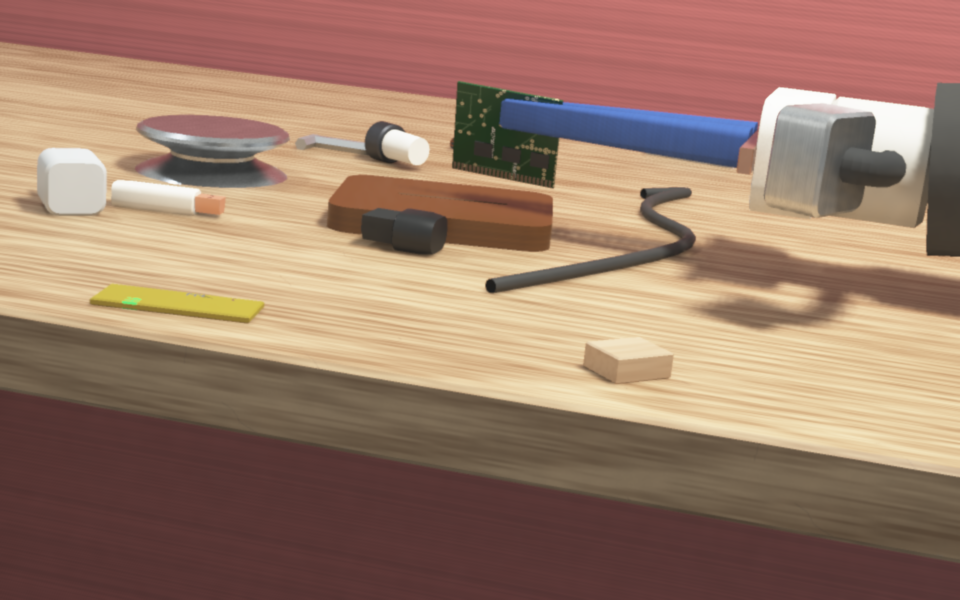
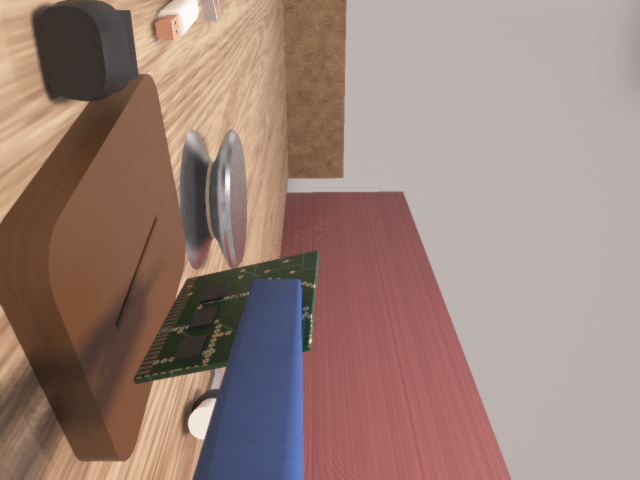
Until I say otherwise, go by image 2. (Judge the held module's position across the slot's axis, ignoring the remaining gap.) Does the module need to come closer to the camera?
No.
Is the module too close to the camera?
Yes.
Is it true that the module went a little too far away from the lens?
No
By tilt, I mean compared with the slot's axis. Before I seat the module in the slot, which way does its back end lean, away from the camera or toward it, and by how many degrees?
Toward the camera, by 10 degrees.
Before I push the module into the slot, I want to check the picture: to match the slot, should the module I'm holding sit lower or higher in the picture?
higher
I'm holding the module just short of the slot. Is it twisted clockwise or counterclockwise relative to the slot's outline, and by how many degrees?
Clockwise, 14 degrees.
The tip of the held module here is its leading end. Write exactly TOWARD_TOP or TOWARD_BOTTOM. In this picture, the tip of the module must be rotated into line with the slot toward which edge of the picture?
TOWARD_TOP
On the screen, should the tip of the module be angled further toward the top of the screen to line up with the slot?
Yes
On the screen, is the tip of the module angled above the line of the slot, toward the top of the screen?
No
